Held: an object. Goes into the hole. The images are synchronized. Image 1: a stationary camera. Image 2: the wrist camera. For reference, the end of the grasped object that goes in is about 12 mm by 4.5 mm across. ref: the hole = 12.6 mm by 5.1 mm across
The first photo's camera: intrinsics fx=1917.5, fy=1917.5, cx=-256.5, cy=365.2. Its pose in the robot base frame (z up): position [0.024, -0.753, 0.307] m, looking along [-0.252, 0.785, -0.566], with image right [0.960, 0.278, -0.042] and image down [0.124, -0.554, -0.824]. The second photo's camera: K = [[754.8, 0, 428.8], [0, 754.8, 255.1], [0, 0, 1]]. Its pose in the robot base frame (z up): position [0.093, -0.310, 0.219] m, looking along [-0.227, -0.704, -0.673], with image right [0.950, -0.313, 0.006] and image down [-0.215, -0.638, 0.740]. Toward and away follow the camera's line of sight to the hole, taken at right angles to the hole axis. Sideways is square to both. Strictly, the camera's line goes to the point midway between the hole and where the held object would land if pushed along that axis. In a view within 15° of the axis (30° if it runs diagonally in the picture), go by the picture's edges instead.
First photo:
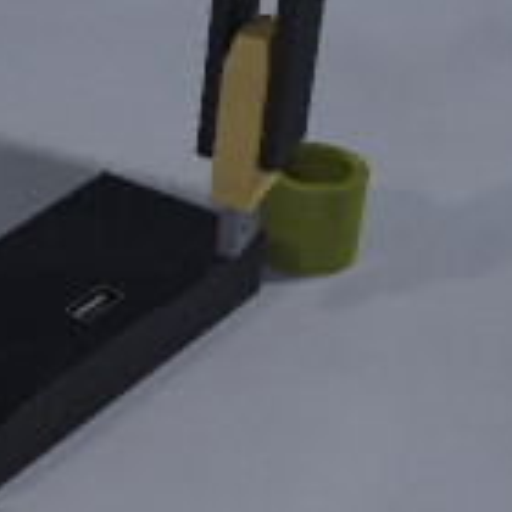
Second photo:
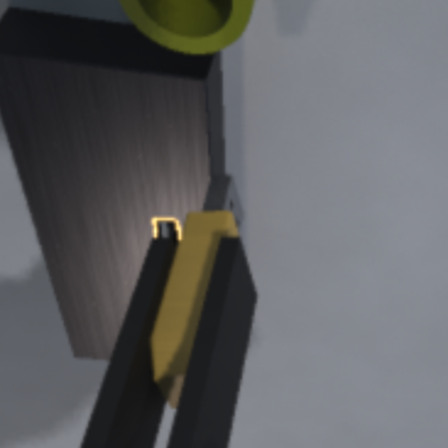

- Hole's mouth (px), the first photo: (94, 302)
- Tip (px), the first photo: (236, 242)
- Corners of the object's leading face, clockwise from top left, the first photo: (237, 226), (257, 232), (236, 259), (215, 253)
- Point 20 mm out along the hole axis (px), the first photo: (100, 218)
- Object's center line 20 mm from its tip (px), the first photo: (246, 157)
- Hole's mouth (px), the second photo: (168, 237)
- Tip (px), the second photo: (228, 195)
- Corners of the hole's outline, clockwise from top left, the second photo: (154, 218), (177, 220), (180, 256), (159, 253)
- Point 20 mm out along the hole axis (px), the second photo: (147, 302)
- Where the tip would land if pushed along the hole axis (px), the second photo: (235, 167)
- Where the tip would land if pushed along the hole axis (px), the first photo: (232, 279)
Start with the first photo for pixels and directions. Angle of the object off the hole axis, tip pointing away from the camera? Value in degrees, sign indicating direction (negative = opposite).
+1
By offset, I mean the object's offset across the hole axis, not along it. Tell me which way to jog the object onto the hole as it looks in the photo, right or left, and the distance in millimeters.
Left, 27.3 millimeters
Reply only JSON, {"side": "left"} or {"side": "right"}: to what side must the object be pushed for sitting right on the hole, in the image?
{"side": "left"}
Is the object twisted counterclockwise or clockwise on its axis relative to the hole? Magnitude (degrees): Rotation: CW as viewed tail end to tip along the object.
11 degrees counterclockwise
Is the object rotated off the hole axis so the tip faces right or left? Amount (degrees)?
0 degrees
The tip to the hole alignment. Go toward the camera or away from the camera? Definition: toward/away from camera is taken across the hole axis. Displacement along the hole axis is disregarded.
Toward
